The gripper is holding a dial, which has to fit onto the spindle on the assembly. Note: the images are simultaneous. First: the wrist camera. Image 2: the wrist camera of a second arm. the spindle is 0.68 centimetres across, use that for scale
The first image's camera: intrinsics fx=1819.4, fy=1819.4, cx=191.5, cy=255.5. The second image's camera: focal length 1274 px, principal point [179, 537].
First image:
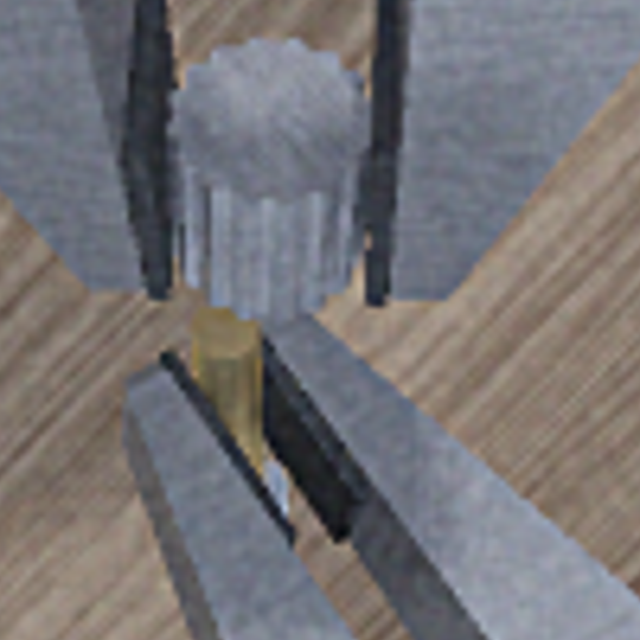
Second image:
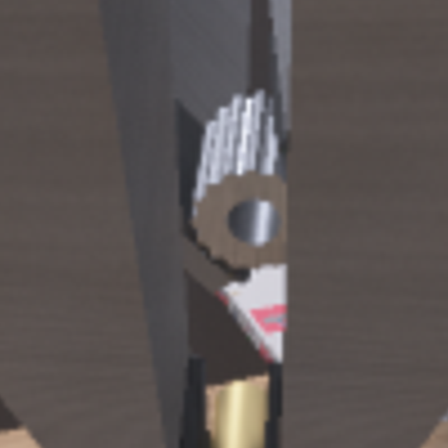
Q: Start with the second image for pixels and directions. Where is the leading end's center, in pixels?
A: [253, 222]
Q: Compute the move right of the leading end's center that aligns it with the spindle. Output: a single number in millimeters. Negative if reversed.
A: 0.6
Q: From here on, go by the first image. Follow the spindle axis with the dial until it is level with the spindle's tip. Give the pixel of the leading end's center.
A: [272, 391]
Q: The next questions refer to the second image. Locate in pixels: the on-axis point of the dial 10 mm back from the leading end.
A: [259, 173]
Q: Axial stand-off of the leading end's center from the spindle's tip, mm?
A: 24.6 mm
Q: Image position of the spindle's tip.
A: [243, 403]
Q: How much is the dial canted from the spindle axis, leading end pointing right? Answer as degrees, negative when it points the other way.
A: -1
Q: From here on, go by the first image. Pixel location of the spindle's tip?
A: [224, 328]
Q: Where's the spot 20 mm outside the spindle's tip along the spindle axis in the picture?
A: [215, 205]
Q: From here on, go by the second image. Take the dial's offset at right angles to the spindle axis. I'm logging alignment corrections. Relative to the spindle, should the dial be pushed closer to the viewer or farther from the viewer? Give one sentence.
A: It should be pushed farther from the viewer.
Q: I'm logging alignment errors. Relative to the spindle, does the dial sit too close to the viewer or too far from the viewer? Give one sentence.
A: It sits too close to the viewer.
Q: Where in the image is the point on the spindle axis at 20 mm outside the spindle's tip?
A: [252, 296]
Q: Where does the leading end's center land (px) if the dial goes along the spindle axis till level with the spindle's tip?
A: [242, 351]
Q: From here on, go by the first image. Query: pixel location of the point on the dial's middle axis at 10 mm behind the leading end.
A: [270, 168]
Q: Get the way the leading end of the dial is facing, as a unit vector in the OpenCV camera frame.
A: [0.01, 0.55, 0.83]
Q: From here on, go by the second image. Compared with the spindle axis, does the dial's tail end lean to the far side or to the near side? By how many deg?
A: 2° to the near side
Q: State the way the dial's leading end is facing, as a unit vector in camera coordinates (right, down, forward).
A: [-0.11, 0.79, -0.60]
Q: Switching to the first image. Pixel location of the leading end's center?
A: [267, 240]
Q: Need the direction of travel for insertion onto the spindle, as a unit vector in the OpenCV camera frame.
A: [0.05, 0.57, 0.82]
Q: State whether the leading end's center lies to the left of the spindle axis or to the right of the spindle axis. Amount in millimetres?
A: 4.3 mm right
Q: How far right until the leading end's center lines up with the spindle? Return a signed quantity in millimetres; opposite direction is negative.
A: -4.3
